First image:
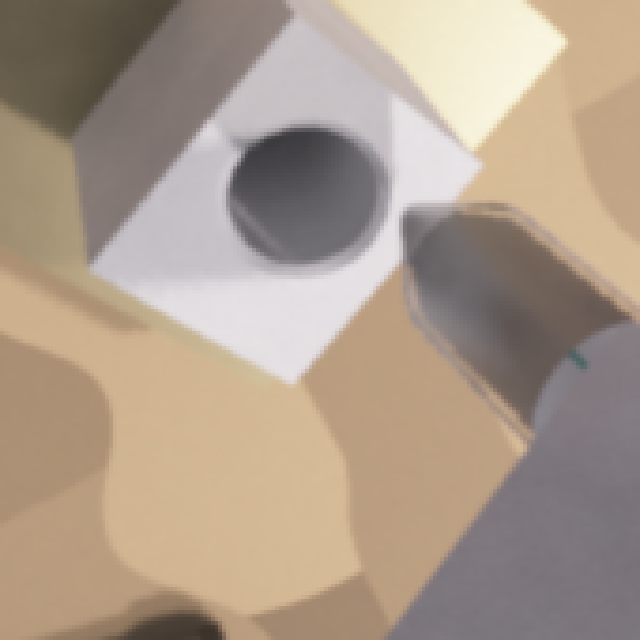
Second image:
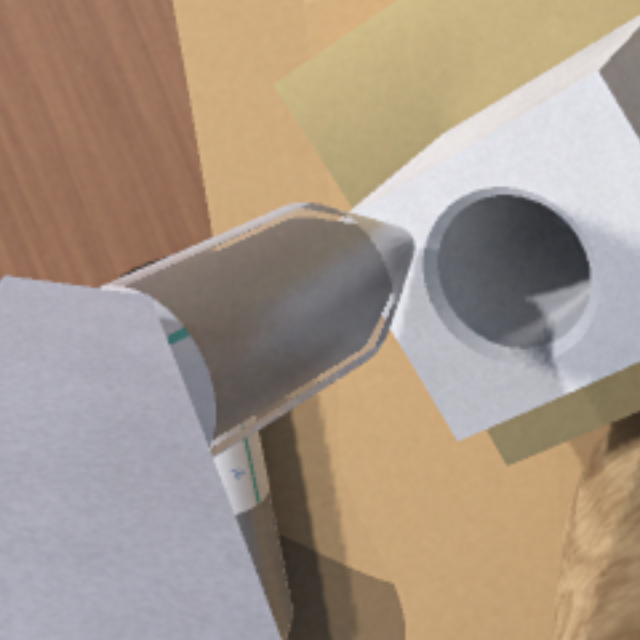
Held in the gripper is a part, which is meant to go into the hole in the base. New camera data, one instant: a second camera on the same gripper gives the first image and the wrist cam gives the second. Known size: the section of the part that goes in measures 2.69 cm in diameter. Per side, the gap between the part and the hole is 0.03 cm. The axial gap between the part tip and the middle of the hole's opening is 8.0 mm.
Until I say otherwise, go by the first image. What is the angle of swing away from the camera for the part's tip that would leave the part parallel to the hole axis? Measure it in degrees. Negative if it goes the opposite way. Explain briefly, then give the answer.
Tip at (415, 219)
50 mm back along its center line: (553, 348)
If it were straight, that would be at (503, 357)
The difference has a component of 18.7 px further from the camera
At about 5.21 px/mm, that's 18.7 / 5.21 = 3.6 mm
Its back end leans asin(3.6 / 50) = 4° that way, so its tip points nearer to the camera
So: +4

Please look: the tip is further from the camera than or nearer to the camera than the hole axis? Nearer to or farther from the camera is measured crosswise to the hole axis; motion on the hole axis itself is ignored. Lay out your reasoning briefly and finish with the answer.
The first image: tip at (415, 219), hole at (305, 201)
The second image: tip at (397, 245), hole at (509, 277)
Let g be the gap along the axis, d the offset away from the first image's camera, and s the offset to the right in the first image
s ≈ 15.9 mm
In the first image it looks 10.7 mm out along the axis: 0.44 g + 0.89 d - 0.07 s = 10.7
In the second image it looks 7.7 mm out along the axis: 0.46 g - 0.64 d + 0.62 s = 7.7
Solving: g = 8.2 mm, d = 9.2 mm
So: further

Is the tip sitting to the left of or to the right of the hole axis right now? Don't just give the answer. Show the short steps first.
Tip at (415, 219), hole at (305, 201)
Gap along the axis ≈ 8.0 mm
Pushed straight in, it lands at (404, 201)
Its miss has a component of 86.5 px to the right
Scale that way ≈ 5.43 px/mm
Offset = 86.5 / 5.43 = 15.9 mm
So: right

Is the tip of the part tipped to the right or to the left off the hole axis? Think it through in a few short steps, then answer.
Tip at (415, 219)
50 mm back along its center line: (553, 348)
If it were straight, that would be at (503, 357)
The difference has a component of 49.8 px to the right
At about 6.52 px/mm, that's 49.8 / 6.52 = 7.6 mm
Its back end leans asin(7.6 / 50) = 9° that way, so its tip points to the left
So: left
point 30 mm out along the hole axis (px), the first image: (341, 277)
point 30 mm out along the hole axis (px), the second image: (452, 349)
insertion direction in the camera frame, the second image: [0.60, -0.39, 0.70]
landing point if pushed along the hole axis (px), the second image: (414, 229)

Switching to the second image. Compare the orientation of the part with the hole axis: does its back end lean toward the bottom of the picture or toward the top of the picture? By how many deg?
up, 1 degree
